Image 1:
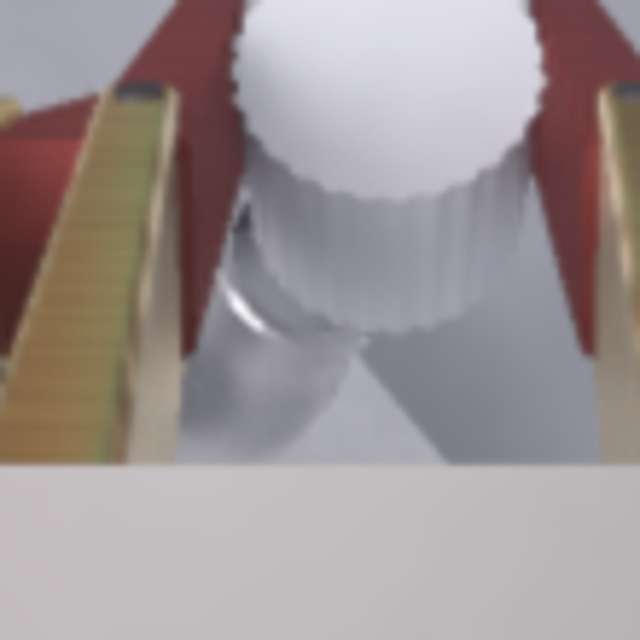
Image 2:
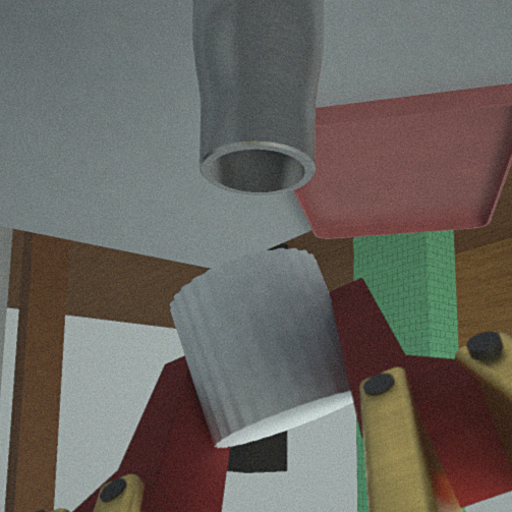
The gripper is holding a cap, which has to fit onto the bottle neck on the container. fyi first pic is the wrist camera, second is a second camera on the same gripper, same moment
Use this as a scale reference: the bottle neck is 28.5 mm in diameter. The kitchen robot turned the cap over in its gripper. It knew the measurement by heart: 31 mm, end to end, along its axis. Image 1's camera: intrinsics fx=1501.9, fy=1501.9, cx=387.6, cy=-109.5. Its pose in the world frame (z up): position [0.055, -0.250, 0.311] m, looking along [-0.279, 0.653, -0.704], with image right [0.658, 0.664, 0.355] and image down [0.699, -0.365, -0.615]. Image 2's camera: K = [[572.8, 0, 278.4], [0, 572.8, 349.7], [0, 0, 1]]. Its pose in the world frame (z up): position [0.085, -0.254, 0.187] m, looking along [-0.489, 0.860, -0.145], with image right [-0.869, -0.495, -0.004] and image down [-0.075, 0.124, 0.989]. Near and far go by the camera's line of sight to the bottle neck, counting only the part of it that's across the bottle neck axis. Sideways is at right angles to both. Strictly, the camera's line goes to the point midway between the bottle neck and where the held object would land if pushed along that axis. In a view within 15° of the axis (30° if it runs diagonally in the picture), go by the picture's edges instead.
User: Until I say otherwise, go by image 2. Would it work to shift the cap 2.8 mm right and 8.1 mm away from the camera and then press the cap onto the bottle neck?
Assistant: Not yet. Tilt the cap's back end 20 degrees left and 7 degrees away from the camera, pivoting on its leading end. Then make that move, and slide it straight on.
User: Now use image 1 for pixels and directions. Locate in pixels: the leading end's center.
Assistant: (388, 204)
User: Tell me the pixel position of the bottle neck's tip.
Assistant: (310, 253)
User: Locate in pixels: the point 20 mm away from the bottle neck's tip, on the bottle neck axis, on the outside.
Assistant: (357, 186)
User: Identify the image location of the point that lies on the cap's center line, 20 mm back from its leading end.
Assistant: (388, 117)
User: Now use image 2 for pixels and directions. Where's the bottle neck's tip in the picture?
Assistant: (257, 172)
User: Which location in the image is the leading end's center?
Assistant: (244, 287)
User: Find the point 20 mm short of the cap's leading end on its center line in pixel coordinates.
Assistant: (274, 370)
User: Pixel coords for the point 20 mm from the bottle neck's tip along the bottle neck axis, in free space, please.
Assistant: (256, 251)
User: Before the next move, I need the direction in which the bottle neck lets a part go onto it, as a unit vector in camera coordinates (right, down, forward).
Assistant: [0.00, -0.99, 0.15]
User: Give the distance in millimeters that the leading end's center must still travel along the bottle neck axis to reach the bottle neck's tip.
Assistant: 31.2 mm
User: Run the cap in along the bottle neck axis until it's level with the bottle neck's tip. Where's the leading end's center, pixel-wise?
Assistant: (246, 156)
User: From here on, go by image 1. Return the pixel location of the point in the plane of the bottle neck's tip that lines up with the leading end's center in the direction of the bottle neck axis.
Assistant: (308, 308)
